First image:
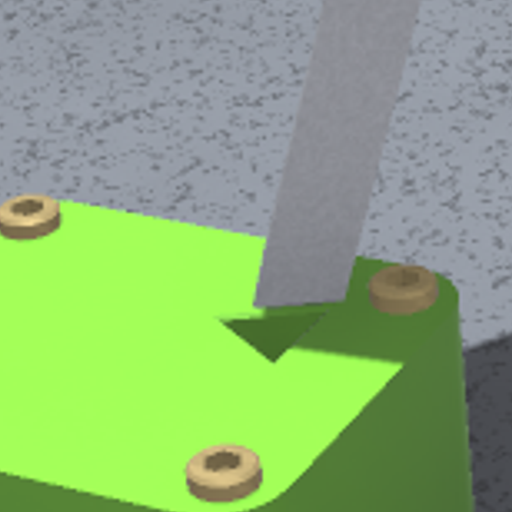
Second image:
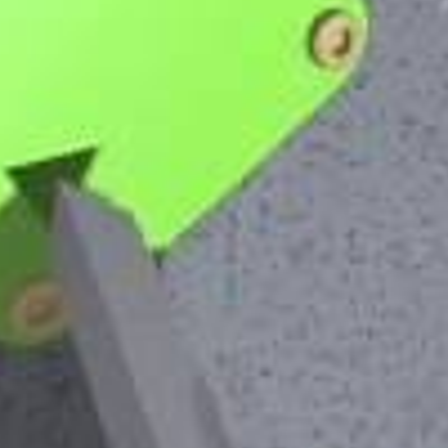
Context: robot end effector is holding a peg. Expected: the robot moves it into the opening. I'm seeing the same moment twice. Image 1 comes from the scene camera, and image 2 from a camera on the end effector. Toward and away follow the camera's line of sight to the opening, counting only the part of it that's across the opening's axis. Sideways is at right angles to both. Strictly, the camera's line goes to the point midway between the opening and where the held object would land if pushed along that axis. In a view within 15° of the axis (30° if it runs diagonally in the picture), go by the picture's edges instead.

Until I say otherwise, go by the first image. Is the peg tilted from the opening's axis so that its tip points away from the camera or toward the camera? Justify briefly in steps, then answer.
If it were straight, the peg would be seen about 61° from end-on
It's seen about 58° from end-on
Its tail end leans 61 - 58 = 3° toward the camera, so its tip points away from the camera
=> Away
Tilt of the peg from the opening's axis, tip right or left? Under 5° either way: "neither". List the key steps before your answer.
Tip at (284, 292)
20 mm back along its center line: (331, 104)
If it were straight, that would be at (265, 95)
The difference has a component of 64.9 px right
At about 11.35 px/mm, that's 64.9 / 11.35 = 5.7 mm
Its tail end leans asin(5.7 / 20) = 17° that way, so its tip points left
=> Left
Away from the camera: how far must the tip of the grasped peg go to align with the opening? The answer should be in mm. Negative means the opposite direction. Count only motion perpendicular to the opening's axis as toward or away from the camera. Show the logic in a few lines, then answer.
The first image: tip at (284, 292), opening at (272, 328)
The second image: tip at (78, 212), opening at (55, 186)
Let g be the gap along the axis, d the offset away from the first image's camera, and s the offset to the right in the first image
s ≈ 1.4 mm
In the first image it looks 3.1 mm out along the axis: 0.87 g + 0.5 d = 3.1
In the second image it looks 3.4 mm out along the axis: 0.54 g + 0.78 d + 0.33 s = 3.4
Solving: g = 2.3 mm, d = 2.2 mm
=> -2.2
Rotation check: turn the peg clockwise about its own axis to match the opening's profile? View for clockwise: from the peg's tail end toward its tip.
No
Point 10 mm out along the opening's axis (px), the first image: (262, 231)
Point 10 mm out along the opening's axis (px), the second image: (99, 225)
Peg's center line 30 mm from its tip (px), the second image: (162, 438)
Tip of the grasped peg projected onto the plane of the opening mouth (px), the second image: (69, 204)
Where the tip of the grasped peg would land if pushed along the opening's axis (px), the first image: (287, 314)
